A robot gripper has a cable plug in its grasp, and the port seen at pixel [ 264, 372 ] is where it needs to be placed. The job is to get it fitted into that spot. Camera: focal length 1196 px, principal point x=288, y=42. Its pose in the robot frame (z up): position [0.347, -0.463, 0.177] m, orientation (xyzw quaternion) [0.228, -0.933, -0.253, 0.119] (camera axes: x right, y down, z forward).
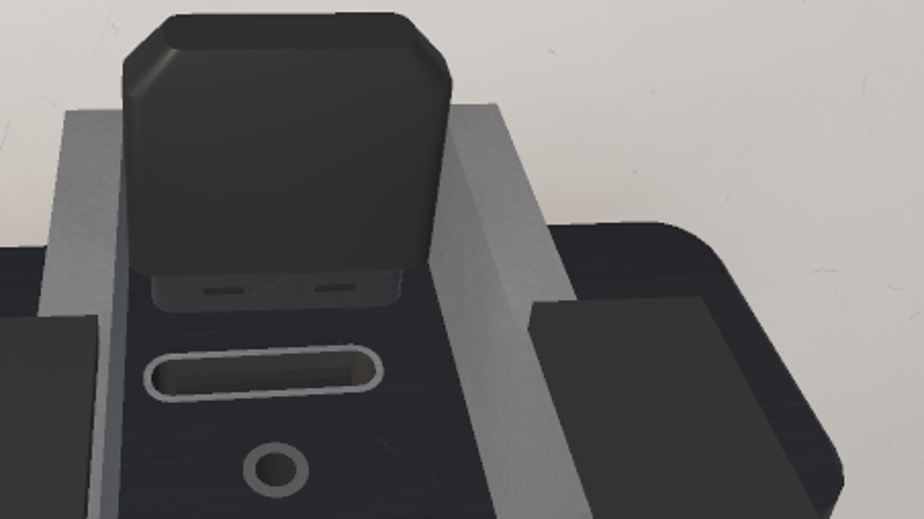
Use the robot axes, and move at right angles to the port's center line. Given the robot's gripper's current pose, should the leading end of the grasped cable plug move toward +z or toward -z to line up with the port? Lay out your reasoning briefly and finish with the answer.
Move to the right ≈ -1.3 mm, along [-0.88, -0.45, 0.13]
Move away from the viewer ≈ 8.4 mm, along [-0.11, -0.06, -0.99]
z: -1.3 × 0.13 + 8.4 × -0.99 = -8.5 mm
=> -z
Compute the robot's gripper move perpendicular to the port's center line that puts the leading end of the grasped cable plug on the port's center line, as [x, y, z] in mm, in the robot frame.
[0.2, 0.1, -8.5]
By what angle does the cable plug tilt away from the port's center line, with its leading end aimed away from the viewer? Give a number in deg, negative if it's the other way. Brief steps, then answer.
Leading end at x=276, y=293
30 mm back along its center line: x=285, y=121
If it were straight, that would be at x=284, y=120
The difference has a component of 1.3 px toward the viewer
At about 4.54 px/mm, that's 1.3 / 4.54 = 0.3 mm
Its tail end leans asin(0.3 / 30) = 1° that way, so its leading end points away from the viewer
=> +1
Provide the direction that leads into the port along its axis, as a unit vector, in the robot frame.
[-0.45, 0.89, 0.00]
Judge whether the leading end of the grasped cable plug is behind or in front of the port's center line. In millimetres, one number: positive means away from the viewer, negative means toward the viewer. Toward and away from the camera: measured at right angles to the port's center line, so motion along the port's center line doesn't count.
-8.4
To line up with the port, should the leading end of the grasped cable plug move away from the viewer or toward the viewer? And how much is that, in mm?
Away, 8.4 mm
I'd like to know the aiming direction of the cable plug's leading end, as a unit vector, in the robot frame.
[-0.45, 0.89, -0.01]
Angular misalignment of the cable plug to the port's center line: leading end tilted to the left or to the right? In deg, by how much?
0 deg
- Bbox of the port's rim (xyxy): [151, 349, 378, 397]
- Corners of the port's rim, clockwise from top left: x=151, y=360, x=370, y=349, x=378, y=384, x=152, y=397
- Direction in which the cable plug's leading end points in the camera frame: [-0.04, 0.84, 0.53]
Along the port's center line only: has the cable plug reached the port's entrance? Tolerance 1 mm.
No
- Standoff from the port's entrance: 25.0 mm
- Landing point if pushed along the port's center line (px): x=271, y=415
